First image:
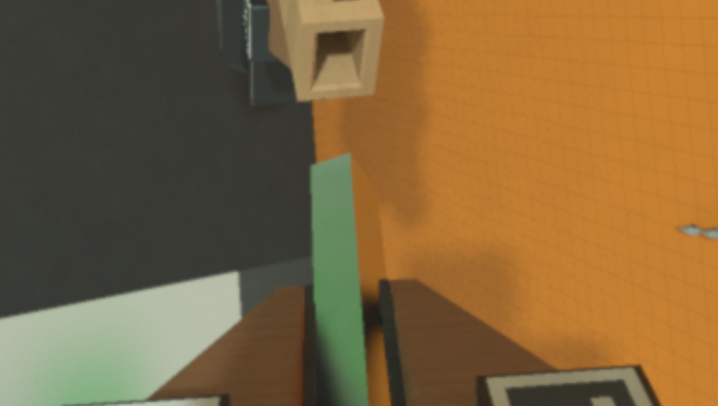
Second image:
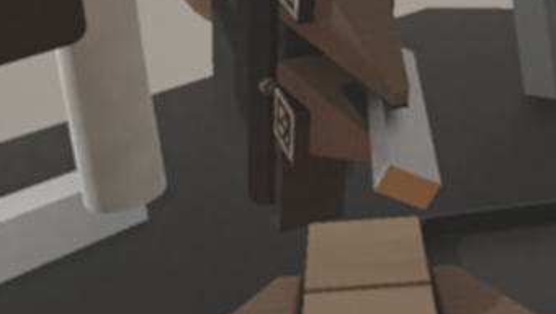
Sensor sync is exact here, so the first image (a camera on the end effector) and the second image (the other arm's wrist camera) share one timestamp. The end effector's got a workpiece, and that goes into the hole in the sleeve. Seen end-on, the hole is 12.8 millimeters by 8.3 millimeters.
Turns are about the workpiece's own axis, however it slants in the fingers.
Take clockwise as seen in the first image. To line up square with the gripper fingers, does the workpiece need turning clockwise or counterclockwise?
clockwise
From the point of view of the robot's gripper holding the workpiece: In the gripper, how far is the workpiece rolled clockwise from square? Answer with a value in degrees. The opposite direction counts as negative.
-22
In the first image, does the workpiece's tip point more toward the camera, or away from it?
away
